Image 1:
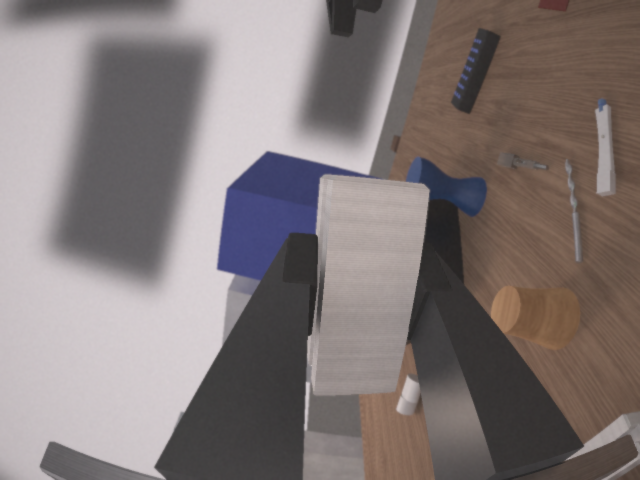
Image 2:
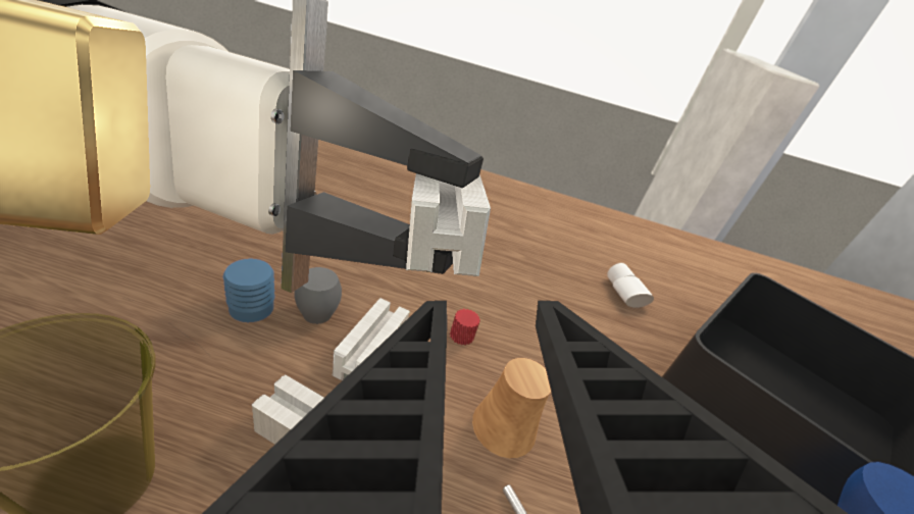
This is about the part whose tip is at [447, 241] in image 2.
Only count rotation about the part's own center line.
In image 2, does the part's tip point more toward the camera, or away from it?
toward

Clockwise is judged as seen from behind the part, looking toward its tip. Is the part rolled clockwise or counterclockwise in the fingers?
clockwise

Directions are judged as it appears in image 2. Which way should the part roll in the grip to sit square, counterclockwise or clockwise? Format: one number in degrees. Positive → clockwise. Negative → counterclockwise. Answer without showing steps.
5

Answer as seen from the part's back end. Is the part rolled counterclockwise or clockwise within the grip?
clockwise

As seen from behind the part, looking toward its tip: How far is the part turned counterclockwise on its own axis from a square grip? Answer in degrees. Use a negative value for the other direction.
-5
